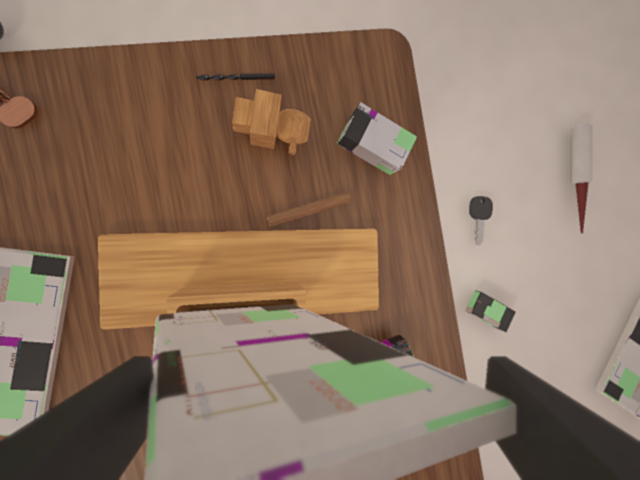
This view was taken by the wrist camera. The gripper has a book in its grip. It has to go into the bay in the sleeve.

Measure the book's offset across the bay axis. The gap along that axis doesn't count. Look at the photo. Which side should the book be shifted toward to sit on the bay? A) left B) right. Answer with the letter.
B

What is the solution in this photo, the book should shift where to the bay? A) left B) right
B

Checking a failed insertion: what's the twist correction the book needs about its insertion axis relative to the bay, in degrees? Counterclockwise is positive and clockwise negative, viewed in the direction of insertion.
2°

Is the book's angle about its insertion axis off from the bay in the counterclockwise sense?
No.

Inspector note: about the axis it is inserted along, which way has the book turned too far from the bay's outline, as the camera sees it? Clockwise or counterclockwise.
clockwise

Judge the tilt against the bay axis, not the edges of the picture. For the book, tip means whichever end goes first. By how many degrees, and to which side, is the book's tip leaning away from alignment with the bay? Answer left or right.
15 degrees, left

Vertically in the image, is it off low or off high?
High

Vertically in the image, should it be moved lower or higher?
Lower
